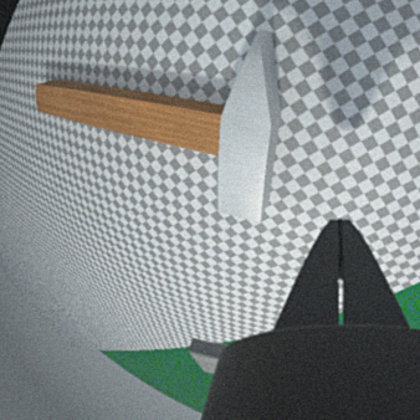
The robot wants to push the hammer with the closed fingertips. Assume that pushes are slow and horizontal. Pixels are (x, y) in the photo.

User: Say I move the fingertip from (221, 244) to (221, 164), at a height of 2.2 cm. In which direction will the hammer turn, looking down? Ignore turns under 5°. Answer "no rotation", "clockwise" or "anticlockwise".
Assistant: no rotation
